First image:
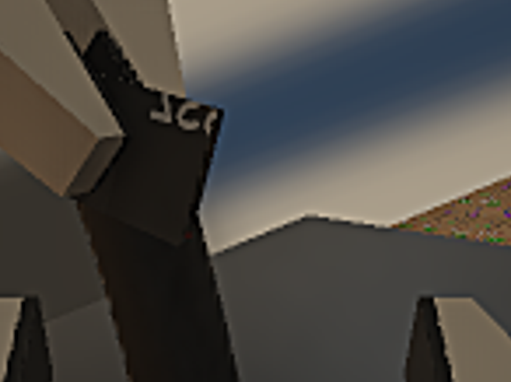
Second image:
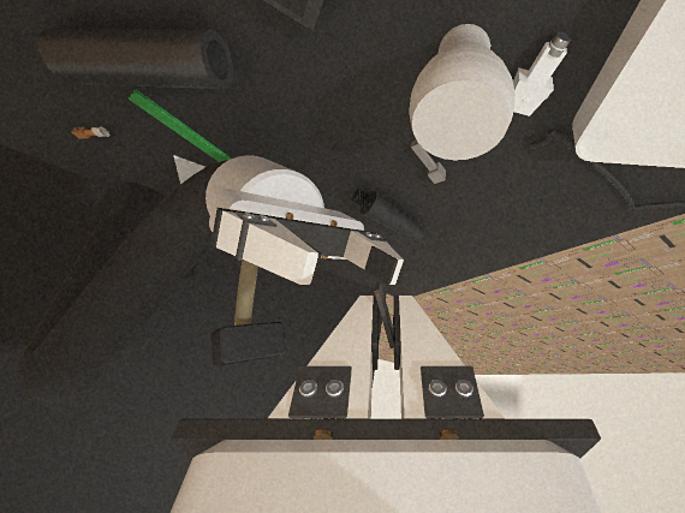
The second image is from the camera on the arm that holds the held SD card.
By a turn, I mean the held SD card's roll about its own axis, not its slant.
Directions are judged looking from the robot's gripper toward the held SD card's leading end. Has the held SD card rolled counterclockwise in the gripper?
yes
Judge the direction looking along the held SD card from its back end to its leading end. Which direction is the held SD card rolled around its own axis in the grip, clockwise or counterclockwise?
counterclockwise
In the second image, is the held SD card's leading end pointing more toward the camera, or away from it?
away
